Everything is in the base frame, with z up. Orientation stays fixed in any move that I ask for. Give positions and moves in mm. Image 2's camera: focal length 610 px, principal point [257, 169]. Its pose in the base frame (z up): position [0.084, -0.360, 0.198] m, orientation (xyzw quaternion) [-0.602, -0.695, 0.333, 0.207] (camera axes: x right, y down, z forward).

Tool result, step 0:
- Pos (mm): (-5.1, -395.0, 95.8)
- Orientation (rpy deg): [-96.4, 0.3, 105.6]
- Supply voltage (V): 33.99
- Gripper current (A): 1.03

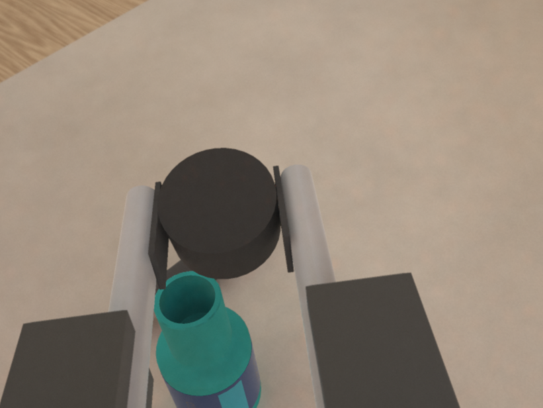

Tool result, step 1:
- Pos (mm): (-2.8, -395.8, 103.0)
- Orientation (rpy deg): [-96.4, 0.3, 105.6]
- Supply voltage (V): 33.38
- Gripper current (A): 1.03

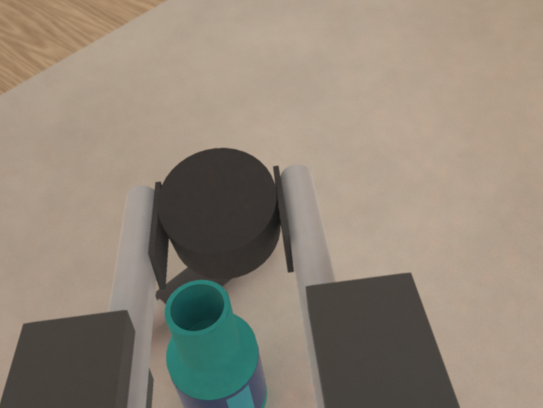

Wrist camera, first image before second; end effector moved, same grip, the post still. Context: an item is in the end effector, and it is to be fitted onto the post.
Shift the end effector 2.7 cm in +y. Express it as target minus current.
(0.0, 27.0, 0.0)

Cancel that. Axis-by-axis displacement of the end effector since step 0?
(2.3, -0.8, 7.2)

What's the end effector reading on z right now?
103.0
